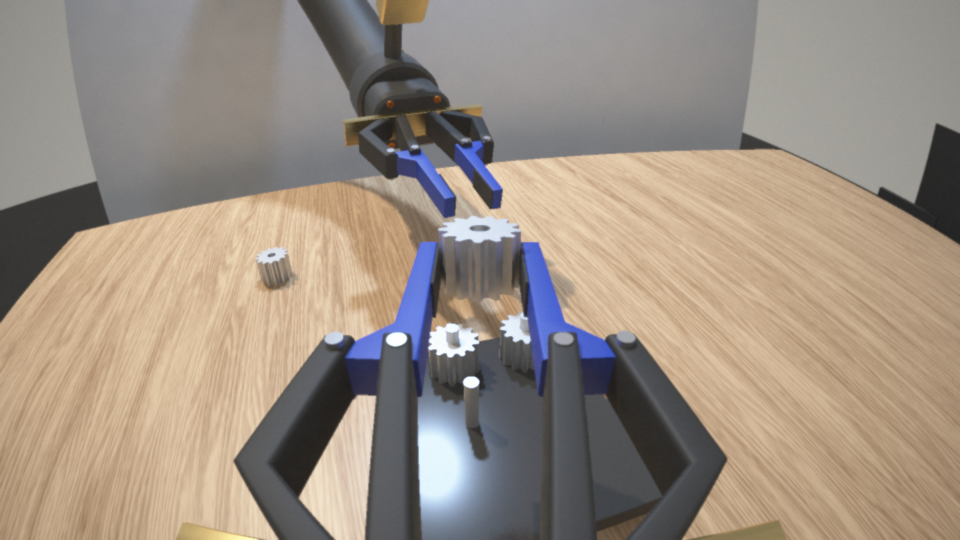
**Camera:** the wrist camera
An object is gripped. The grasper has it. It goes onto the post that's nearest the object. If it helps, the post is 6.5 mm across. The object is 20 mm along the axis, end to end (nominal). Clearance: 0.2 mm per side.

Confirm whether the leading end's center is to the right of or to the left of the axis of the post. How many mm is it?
3.7 mm right

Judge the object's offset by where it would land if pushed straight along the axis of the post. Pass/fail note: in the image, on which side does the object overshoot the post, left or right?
Right

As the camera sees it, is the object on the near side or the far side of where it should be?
the near side

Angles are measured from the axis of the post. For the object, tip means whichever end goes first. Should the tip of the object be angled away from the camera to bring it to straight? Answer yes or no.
yes
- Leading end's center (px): [480, 283]
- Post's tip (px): [471, 382]
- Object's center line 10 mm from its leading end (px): [479, 256]
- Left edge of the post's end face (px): [463, 382]
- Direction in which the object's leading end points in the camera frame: [0.00, 0.91, 0.41]
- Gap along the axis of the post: 55.2 mm
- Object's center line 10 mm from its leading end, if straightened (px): [479, 257]
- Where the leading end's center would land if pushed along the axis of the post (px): [480, 397]
